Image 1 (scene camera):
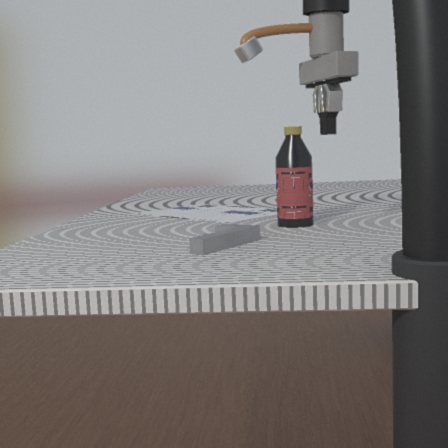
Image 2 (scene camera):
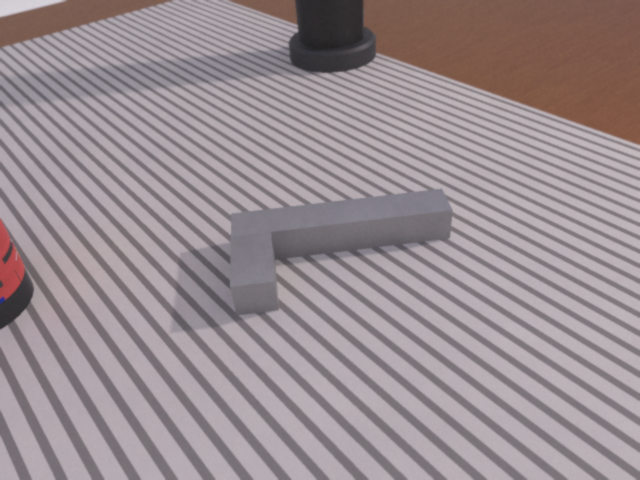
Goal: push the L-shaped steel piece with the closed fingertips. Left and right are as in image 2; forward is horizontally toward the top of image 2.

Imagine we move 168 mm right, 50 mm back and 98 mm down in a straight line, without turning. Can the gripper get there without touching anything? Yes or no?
Yes
